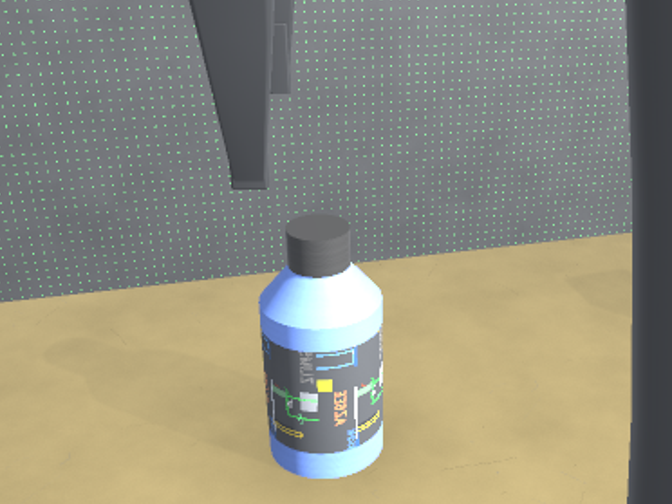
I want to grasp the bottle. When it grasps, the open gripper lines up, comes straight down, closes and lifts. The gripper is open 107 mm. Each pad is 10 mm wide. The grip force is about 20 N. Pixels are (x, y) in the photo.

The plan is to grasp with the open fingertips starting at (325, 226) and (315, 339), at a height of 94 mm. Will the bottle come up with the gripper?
Yes.
